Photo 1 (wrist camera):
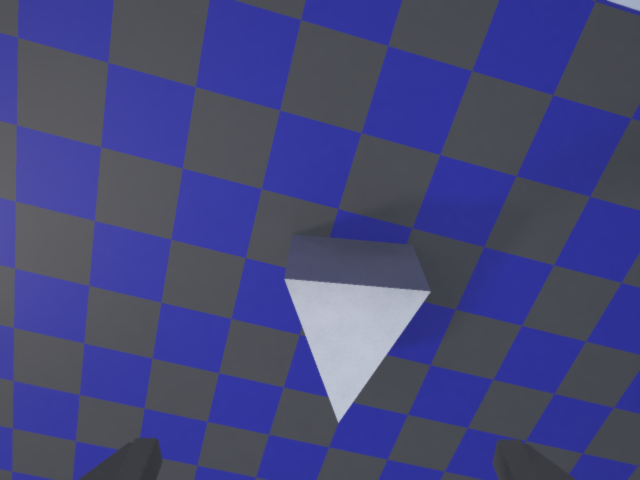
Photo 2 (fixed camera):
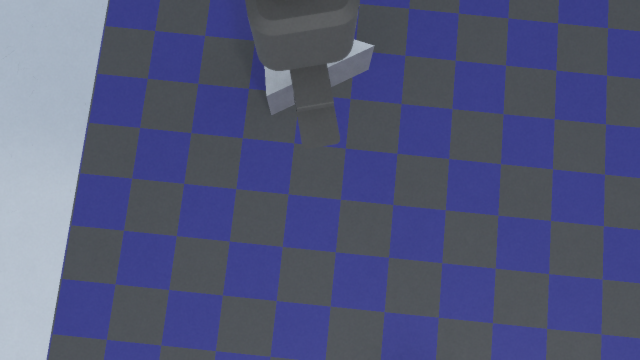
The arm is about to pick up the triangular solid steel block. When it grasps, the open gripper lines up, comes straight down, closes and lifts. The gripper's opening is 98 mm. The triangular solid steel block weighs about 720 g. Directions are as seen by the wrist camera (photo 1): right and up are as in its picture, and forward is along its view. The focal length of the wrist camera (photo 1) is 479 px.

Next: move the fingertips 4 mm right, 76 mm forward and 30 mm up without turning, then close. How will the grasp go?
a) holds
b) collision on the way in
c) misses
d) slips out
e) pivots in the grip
a

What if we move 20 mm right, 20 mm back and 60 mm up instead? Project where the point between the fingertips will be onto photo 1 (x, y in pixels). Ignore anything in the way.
[407, 250]

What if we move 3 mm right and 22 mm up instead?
[337, 377]

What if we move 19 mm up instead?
[326, 384]

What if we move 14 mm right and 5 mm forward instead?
[373, 443]

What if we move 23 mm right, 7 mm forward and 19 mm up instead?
[401, 377]

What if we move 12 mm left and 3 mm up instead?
[286, 440]

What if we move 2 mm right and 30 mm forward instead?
[329, 413]
